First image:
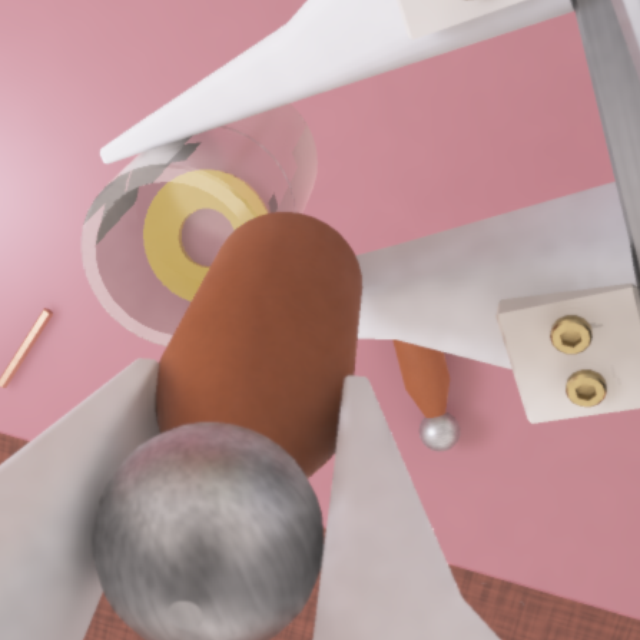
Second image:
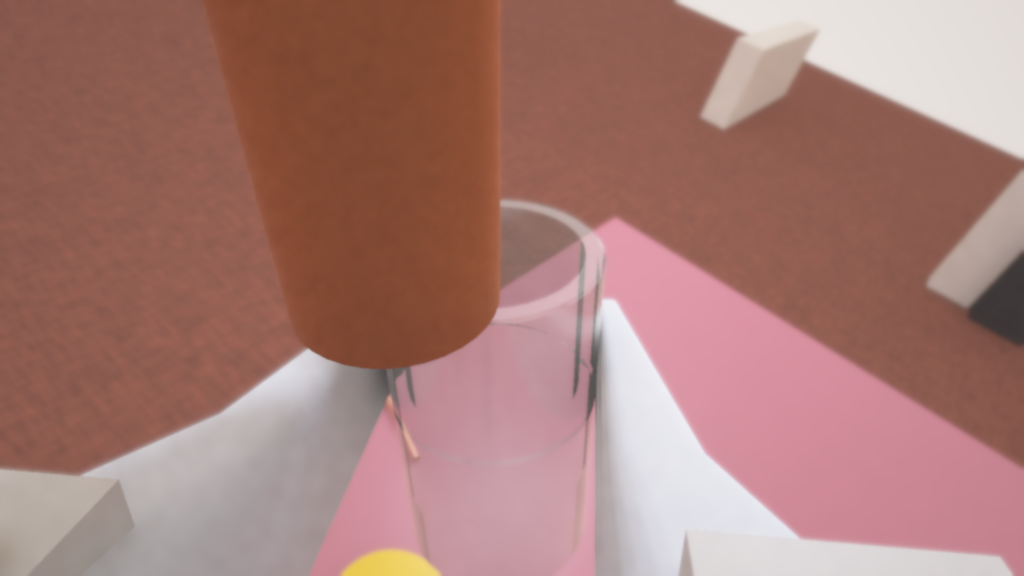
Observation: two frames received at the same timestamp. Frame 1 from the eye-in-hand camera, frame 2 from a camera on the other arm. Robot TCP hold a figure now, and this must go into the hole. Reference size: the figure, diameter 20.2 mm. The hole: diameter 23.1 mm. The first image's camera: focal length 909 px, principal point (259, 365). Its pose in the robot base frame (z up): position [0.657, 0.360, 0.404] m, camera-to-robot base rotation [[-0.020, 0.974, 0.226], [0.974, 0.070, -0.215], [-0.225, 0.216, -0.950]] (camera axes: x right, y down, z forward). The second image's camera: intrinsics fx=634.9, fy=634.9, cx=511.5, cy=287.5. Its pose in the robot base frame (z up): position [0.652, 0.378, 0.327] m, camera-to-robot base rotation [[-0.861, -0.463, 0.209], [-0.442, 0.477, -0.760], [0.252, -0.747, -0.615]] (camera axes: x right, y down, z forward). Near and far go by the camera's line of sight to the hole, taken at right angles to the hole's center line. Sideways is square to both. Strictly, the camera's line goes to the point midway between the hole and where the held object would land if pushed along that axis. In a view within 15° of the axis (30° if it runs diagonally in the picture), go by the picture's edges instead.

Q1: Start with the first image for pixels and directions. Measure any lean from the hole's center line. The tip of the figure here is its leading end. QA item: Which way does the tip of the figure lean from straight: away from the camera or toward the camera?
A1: The tip leans 4° away from the camera.

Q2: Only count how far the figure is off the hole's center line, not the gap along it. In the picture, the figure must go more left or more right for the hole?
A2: More left

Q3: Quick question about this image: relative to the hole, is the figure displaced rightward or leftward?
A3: It's displaced rightward.

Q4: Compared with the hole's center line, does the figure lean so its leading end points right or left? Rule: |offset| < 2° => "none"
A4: none
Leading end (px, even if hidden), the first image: (287, 283)
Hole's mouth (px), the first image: (174, 262)
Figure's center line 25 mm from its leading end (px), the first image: (262, 364)
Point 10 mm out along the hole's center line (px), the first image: (154, 291)
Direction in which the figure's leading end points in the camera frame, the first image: [0.14, -0.43, 0.89]
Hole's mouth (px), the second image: (487, 251)
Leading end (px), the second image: (396, 298)
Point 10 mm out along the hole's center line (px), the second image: (484, 172)
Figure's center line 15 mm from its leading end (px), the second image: (378, 157)
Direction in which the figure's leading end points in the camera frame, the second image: [-0.01, 0.79, 0.62]
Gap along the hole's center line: 3.3 mm
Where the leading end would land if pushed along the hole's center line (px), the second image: (400, 325)
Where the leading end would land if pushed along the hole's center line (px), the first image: (290, 274)
